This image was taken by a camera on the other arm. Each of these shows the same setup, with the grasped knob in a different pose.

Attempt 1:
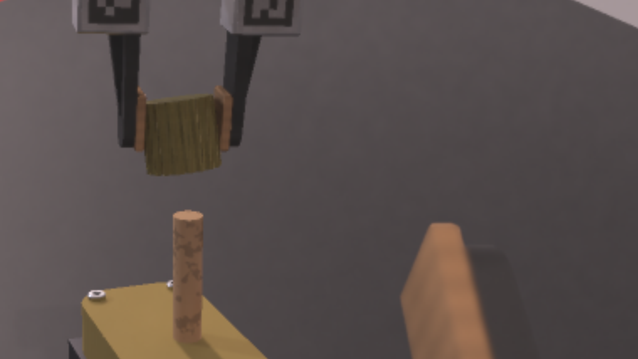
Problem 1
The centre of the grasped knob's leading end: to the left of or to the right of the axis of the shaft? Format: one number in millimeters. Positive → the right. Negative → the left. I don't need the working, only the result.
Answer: -1
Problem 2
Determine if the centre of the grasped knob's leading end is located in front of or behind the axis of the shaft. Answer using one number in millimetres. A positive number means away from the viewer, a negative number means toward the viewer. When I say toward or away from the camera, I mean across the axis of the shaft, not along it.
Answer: -3
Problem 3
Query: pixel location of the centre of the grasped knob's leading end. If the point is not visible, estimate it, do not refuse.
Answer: (184, 169)
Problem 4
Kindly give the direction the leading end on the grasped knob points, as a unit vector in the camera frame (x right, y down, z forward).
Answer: [0.13, 0.98, 0.13]

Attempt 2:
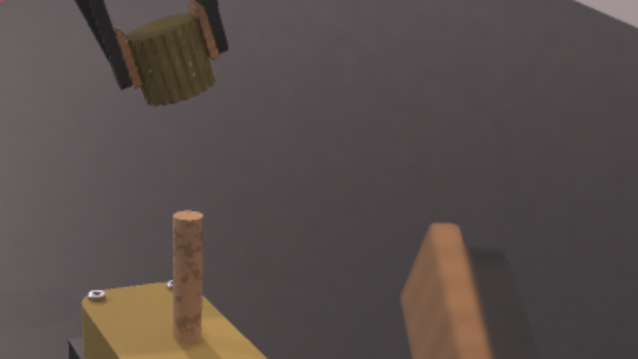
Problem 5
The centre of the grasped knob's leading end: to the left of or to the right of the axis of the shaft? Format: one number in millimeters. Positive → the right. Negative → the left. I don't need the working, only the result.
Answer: -2
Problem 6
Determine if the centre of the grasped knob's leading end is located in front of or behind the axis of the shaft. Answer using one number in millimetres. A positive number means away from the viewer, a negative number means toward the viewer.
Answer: 10
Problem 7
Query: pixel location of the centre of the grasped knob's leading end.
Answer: (180, 91)
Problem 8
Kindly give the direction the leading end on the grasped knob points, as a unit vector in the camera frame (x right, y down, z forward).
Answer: [0.32, 0.89, 0.33]
